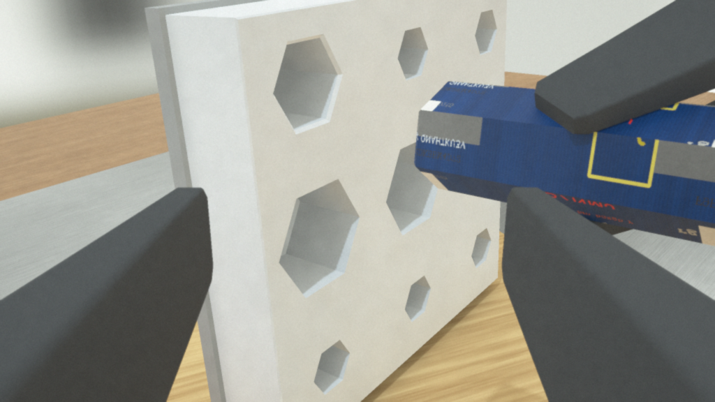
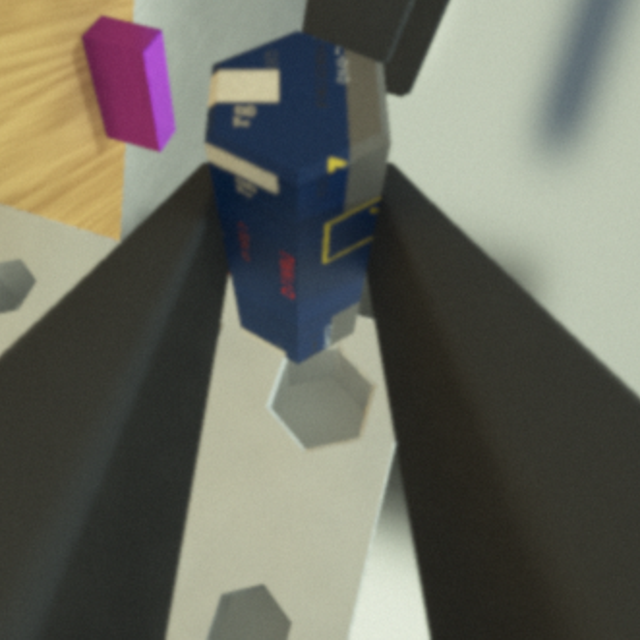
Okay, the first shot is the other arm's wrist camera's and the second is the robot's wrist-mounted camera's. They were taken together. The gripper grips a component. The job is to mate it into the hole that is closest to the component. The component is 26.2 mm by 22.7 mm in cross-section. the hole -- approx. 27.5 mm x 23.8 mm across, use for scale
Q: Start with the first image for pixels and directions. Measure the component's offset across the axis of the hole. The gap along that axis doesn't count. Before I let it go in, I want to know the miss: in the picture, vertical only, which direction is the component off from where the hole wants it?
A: Down

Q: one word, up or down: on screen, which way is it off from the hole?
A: down

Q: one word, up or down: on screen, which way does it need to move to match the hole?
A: up

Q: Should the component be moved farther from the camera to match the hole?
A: Yes

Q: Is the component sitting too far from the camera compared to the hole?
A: No

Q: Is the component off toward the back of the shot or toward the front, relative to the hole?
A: Toward the front

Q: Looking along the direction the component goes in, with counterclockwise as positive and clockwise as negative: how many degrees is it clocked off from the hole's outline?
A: 19°

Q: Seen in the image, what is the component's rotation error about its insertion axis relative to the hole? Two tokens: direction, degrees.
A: anticlockwise 19
